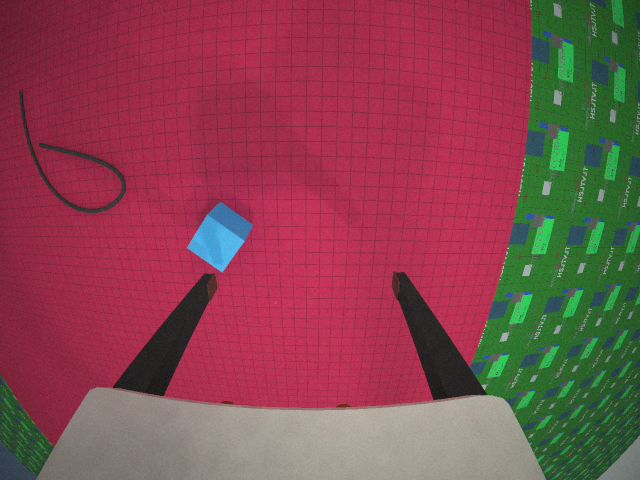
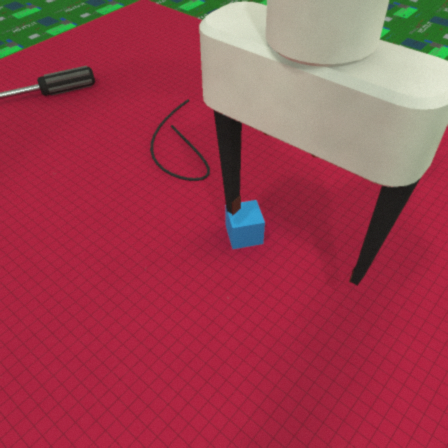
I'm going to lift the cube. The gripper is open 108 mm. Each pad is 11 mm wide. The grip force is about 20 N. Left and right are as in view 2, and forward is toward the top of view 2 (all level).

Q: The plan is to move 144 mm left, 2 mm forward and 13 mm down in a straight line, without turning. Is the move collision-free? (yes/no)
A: yes
